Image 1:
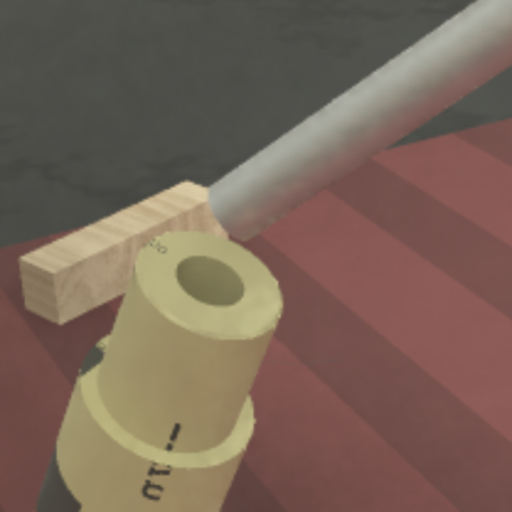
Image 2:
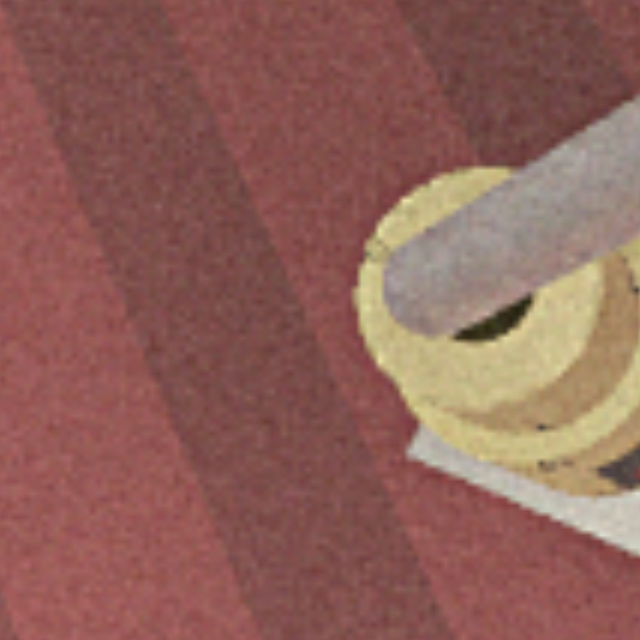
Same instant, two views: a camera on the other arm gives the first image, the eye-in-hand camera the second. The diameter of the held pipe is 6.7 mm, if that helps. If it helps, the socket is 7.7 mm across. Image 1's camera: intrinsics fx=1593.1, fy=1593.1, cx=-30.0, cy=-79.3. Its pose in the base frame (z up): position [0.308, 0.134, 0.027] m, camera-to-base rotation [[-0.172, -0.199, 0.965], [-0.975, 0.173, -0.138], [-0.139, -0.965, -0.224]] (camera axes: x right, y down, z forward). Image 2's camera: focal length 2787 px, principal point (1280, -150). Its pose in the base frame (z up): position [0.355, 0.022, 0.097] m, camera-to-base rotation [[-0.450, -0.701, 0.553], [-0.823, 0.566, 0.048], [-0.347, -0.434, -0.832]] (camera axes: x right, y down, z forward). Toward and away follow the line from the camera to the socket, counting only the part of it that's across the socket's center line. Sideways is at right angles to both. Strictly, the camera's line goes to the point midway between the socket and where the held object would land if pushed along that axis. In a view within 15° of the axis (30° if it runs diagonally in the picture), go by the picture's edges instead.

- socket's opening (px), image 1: (210, 280)
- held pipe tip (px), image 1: (230, 212)
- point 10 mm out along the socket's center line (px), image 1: (236, 211)
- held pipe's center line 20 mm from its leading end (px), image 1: (378, 111)
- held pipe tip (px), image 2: (434, 285)
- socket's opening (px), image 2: (479, 286)
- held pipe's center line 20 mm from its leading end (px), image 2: (544, 222)
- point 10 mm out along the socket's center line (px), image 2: (447, 263)
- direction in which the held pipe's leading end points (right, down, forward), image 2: [-0.56, 0.30, 0.77]
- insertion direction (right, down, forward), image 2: [-0.07, 0.30, 0.95]
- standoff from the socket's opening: 11 mm
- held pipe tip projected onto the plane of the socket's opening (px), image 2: (469, 309)
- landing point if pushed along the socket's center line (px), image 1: (202, 287)
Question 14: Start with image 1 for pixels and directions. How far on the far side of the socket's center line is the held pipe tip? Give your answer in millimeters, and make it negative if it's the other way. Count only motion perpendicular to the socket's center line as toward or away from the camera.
-2
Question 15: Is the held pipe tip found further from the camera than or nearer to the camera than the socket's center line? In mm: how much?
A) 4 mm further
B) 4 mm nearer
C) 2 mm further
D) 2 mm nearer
D
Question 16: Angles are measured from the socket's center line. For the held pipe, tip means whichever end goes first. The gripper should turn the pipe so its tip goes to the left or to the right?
So the tip goes to the right.
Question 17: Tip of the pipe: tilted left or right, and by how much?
Left by 29.8°
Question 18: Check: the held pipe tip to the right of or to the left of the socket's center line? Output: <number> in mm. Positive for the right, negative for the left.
-1
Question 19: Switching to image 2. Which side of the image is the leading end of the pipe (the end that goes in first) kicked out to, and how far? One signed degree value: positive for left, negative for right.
29.9°
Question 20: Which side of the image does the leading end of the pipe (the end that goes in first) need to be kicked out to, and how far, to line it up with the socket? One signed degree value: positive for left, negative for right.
-29.9°
